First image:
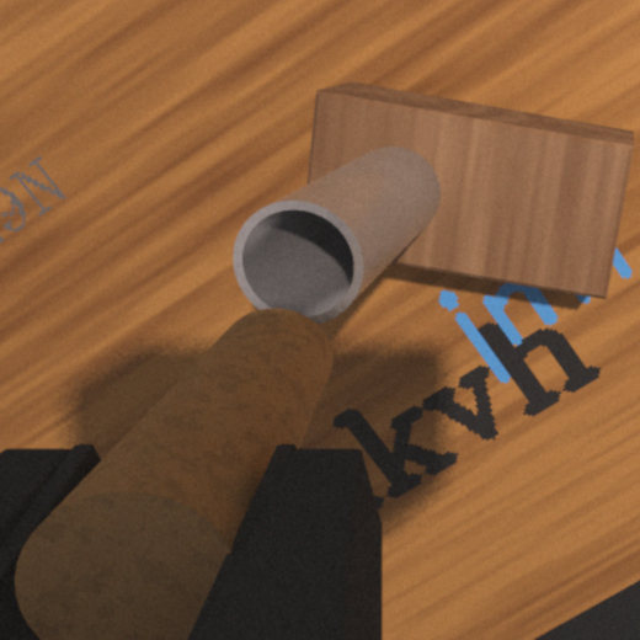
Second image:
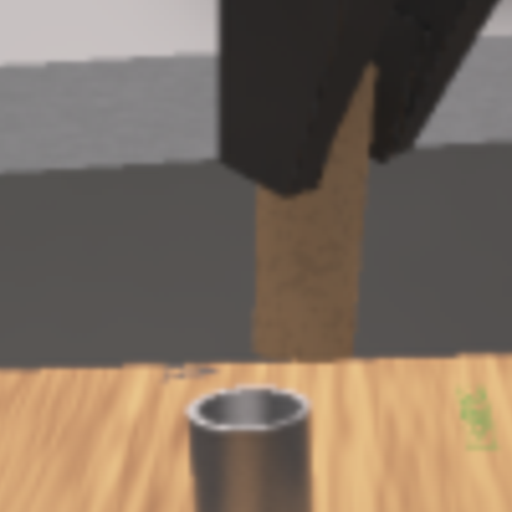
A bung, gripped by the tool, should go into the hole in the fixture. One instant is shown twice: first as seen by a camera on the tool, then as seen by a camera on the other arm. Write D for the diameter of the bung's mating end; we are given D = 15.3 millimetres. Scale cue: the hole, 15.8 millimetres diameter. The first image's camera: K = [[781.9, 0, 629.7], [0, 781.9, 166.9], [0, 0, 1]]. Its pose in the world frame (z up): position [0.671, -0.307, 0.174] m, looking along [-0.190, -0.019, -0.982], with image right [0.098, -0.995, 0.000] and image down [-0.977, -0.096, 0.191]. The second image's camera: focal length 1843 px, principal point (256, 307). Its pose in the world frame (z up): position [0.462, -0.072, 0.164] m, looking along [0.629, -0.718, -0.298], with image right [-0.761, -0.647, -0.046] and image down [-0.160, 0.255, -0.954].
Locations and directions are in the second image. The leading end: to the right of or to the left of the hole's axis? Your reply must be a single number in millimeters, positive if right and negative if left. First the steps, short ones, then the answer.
Leading end at (303, 352), hole at (248, 407)
Gap along the axis ≈ 10.0 mm
Pushed straight in, it lands at (305, 417)
Its miss has a component of 56.3 px right
Scale that way ≈ 6.8 px/mm
Offset = 56.3 / 6.8 = 8.3 mm
Answer: 8.3

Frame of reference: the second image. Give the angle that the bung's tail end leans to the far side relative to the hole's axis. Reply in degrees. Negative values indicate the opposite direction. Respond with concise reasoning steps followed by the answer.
If it were straight, the bung would be seen about 71° from end-on
It's seen about 78° from end-on
Its tail end leans 78 - 71 = 7° to the far side, so its leading end points to the near side
Answer: 7

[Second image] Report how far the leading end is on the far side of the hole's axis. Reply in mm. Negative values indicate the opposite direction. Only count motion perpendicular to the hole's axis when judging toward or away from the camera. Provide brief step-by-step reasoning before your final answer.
The second image: leading end at (303, 352), hole at (248, 407)
The first image: leading end at (275, 359), hole at (298, 263)
Let g be the gap along the axis, d the offset away from the second image's camera, and s the offset to the right in the second image
s ≈ 8.3 mm
In the second image it looks 7.5 mm out along the axis: 0.94 g + 0.35 d - 0.01 s = 7.5
In the first image it looks 9.6 mm out along the axis: 0.48 g - 0.88 d + 0.02 s = 9.6
Solving: g = 10.0 mm, d = -5.3 mm
Answer: -5.3

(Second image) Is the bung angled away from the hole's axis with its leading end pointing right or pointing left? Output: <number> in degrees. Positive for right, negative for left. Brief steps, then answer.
Leading end at (303, 352)
20 mm back along its center line: (310, 214)
If it were straight, that would be at (297, 218)
The difference has a component of 13.0 px right
At about 7.07 px/mm, that's 13.0 / 7.07 = 1.8 mm
Its tail end leans asin(1.8 / 20) = 5° that way, so its leading end points left
Answer: -5
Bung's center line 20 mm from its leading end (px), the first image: (222, 440)
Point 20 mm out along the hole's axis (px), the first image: (226, 317)
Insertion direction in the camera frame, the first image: [0.00, -0.19, 0.98]
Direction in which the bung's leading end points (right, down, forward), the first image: [-0.15, -0.19, 0.97]
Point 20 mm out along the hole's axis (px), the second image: (242, 278)
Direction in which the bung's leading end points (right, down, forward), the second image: [-0.05, 0.98, 0.18]
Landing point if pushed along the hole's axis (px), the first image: (306, 329)
